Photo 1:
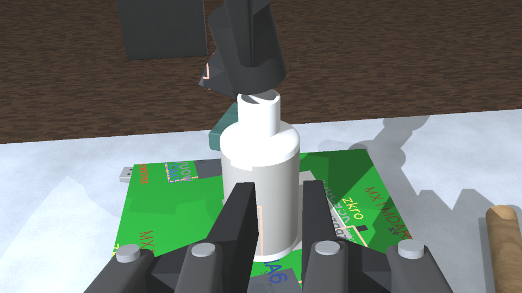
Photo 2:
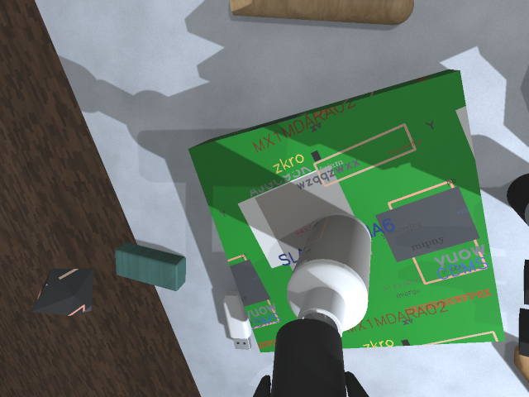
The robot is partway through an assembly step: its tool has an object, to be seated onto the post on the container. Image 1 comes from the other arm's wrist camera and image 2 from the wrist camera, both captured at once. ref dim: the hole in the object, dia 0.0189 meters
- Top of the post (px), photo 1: [258, 95]
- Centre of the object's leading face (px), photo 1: [258, 77]
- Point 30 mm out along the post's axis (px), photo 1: [256, 20]
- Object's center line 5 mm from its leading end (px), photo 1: [255, 66]
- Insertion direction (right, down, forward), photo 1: [0.02, 0.84, 0.53]
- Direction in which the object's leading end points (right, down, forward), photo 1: [0.25, 0.74, 0.62]
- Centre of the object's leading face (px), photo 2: [308, 340]
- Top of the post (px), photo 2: [318, 328]
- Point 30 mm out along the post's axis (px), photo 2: [303, 394]
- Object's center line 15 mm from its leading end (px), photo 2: [308, 380]
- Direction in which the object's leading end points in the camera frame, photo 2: [0.11, -0.51, 0.85]
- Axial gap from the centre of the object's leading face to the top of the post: 7 mm
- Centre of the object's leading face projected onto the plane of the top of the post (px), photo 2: [311, 328]
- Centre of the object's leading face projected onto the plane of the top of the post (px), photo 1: [258, 93]

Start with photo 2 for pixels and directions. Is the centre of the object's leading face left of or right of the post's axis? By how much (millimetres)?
Left, 2 mm

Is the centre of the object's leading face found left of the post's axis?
Yes

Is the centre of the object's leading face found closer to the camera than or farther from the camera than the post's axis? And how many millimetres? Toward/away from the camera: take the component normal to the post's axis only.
Farther, 1 mm

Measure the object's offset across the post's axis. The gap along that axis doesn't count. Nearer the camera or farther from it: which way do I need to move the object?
Nearer the camera.

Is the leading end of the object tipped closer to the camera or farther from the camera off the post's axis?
Closer

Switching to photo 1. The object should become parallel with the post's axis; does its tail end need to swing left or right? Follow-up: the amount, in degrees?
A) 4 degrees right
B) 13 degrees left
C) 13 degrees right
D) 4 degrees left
C
